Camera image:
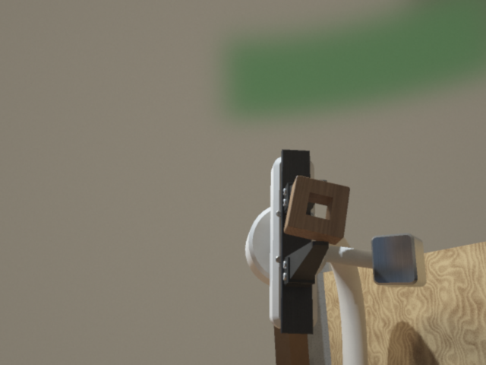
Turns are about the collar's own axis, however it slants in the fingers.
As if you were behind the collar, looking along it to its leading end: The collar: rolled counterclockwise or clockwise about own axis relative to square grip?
Counterclockwise
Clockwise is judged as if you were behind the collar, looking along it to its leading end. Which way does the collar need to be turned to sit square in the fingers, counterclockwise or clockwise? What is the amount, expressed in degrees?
Clockwise, 11°
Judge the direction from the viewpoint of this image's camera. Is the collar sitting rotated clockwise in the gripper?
Yes
